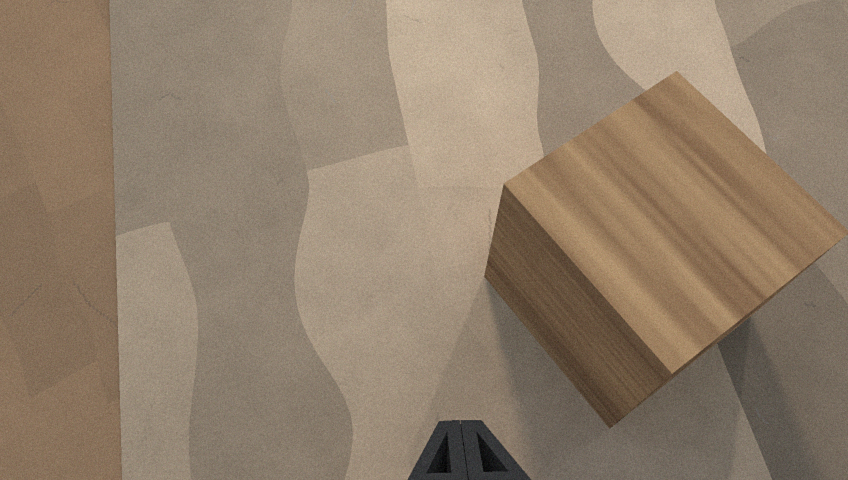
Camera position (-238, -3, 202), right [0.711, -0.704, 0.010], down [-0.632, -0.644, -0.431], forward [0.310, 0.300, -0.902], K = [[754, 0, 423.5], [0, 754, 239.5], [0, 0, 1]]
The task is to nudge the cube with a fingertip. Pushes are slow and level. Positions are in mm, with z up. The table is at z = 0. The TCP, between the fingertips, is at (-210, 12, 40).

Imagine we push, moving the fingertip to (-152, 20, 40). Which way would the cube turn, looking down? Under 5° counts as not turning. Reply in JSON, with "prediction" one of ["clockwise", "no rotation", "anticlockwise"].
{"prediction": "clockwise"}

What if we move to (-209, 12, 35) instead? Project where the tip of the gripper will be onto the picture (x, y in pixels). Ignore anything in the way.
(463, 438)

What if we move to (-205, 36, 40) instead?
(399, 346)
